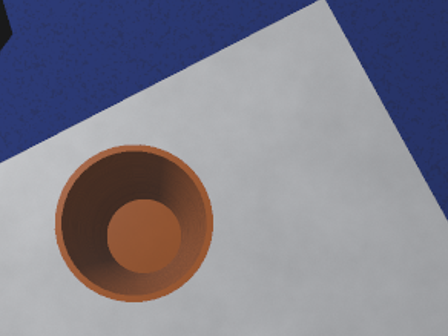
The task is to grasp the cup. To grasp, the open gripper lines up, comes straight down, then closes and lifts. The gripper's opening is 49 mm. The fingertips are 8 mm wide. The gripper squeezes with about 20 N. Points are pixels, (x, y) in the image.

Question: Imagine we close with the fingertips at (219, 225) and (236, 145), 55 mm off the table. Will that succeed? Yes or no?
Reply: No
